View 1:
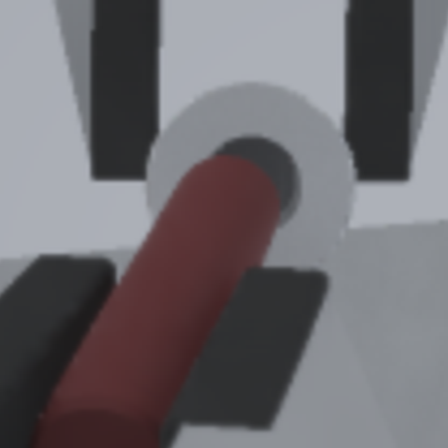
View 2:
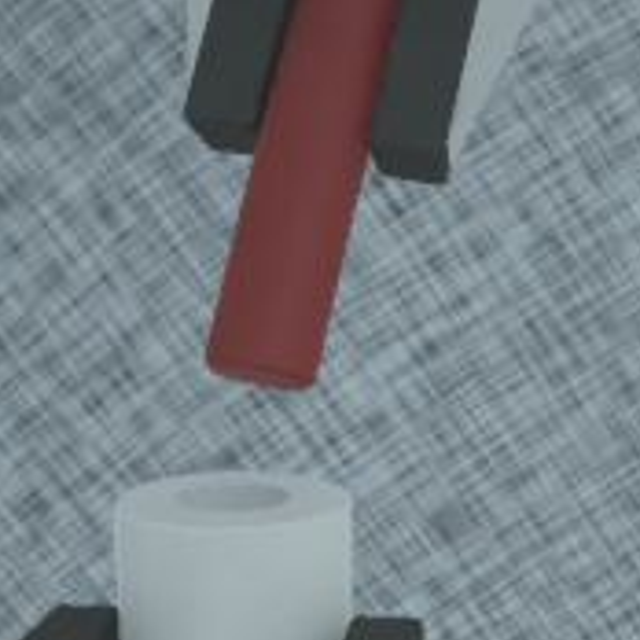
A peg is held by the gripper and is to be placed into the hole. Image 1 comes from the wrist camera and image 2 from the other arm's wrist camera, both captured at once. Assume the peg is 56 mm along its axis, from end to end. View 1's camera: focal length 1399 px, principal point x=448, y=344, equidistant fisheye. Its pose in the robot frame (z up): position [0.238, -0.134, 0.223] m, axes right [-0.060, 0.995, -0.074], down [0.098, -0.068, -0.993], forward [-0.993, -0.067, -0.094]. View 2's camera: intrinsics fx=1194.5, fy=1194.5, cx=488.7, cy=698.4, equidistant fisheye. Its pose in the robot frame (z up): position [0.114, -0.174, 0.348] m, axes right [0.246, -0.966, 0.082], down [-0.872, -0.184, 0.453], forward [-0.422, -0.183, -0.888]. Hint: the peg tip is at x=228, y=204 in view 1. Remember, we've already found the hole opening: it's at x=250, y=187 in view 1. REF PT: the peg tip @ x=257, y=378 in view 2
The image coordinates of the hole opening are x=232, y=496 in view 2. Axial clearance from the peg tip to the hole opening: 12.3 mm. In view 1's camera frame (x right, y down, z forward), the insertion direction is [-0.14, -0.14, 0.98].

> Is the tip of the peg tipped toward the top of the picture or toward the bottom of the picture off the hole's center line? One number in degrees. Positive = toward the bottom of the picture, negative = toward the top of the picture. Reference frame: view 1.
-18
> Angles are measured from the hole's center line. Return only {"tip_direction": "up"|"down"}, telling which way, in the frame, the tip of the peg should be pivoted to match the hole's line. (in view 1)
{"tip_direction": "down"}
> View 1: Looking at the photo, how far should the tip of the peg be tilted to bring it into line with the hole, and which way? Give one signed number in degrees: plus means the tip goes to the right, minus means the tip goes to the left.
-9°
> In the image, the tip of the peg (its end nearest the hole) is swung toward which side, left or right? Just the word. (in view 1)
right
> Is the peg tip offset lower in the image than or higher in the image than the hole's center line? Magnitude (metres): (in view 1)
lower, 0.0015 m
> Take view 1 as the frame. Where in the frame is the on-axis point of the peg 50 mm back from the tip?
x=120, y=430
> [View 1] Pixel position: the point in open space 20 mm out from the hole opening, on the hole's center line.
x=249, y=193
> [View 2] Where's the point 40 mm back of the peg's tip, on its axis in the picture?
x=343, y=35
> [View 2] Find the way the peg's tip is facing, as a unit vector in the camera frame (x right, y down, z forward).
[-0.20, 0.98, 0.08]
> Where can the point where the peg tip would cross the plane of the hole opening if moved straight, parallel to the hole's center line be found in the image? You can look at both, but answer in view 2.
x=257, y=493
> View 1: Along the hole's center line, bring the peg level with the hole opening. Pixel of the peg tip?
x=229, y=200
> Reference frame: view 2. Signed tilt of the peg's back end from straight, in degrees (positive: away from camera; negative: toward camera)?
+16°
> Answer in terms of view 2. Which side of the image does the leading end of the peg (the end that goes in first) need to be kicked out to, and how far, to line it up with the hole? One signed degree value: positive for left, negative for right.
-12°
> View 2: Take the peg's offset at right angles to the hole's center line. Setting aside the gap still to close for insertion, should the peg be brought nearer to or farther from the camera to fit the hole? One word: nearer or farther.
nearer
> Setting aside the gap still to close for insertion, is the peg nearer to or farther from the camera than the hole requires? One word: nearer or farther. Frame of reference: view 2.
farther
